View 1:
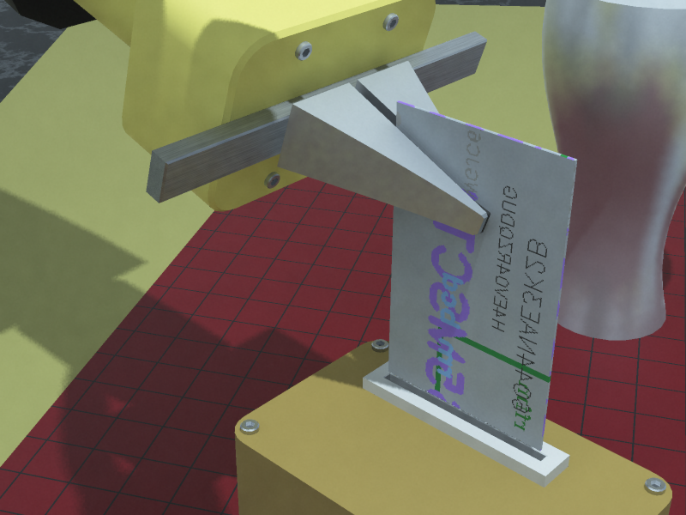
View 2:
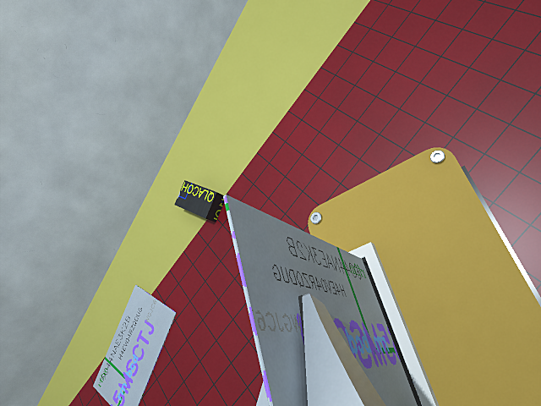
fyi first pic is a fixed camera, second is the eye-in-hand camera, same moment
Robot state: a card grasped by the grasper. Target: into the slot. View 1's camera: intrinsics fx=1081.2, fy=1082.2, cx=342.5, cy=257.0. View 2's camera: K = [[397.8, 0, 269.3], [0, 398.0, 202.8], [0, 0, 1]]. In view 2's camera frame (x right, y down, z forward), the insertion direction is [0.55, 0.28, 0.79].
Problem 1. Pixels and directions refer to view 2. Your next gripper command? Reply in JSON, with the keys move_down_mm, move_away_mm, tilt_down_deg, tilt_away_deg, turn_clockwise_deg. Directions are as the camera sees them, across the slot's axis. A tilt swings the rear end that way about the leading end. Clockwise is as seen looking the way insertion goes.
{"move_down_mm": 0.1, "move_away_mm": 0.2, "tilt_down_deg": 0, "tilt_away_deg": 0, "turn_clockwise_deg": 0}
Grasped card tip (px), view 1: [461, 409]
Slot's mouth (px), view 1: [461, 414]
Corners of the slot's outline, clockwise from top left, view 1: [384, 377], [390, 373], [546, 455], [540, 460]
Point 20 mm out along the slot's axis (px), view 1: [465, 356]
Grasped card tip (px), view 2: [386, 326]
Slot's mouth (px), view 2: [387, 327]
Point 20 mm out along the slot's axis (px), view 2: [368, 325]
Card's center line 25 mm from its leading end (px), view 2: [362, 324]
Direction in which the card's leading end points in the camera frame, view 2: [0.54, 0.28, 0.79]
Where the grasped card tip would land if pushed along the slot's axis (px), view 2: [388, 327]
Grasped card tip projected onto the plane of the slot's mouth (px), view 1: [460, 414]
